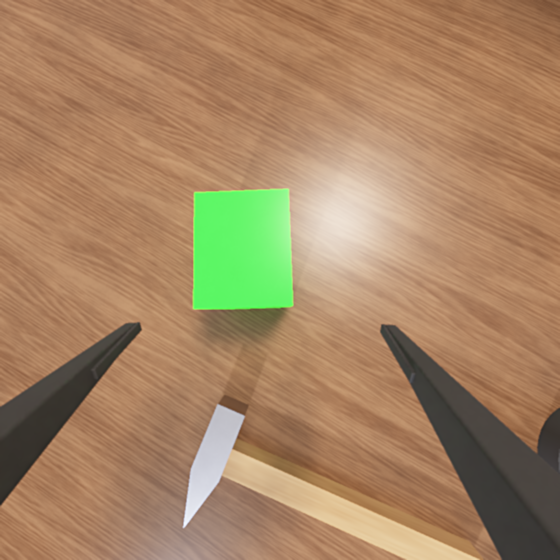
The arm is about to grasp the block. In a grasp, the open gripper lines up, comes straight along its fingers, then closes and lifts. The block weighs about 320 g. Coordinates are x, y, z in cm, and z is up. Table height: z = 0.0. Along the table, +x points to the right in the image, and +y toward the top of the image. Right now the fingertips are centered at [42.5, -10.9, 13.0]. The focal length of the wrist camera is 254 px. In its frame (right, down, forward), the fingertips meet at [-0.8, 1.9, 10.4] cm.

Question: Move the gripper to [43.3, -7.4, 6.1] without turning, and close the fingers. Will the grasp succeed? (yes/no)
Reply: no
